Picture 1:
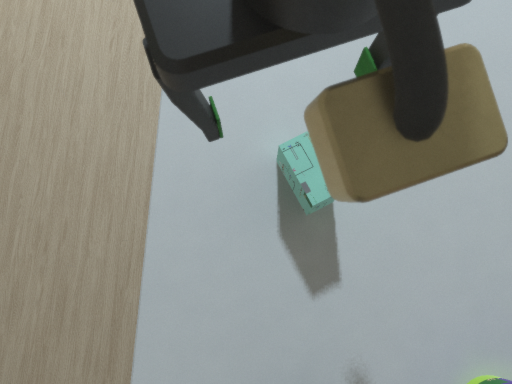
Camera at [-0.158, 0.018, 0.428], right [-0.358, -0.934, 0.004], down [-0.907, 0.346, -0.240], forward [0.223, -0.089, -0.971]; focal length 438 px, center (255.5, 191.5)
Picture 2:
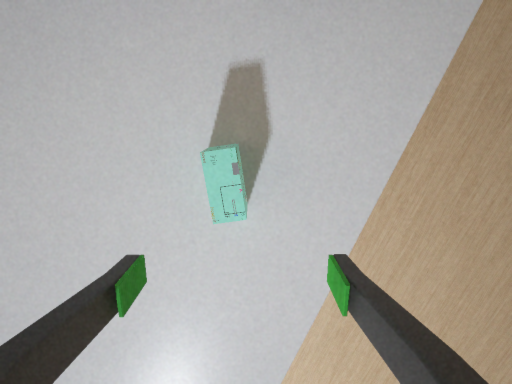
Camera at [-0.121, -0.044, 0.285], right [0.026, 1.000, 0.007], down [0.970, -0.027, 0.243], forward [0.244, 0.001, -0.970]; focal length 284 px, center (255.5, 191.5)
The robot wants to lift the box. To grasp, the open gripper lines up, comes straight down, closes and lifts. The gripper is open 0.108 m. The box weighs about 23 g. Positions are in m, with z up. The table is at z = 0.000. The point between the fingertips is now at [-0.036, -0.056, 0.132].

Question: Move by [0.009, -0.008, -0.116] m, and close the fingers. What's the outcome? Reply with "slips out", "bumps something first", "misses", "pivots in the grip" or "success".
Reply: slips out

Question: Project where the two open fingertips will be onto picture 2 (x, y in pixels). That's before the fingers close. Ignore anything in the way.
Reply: [182, 218] and [290, 218]

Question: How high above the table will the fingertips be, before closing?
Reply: 0.016 m

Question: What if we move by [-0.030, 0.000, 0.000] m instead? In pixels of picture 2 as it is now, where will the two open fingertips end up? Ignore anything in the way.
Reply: [139, 221] and [329, 221]

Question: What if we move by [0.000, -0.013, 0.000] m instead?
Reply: [124, 268] and [305, 268]
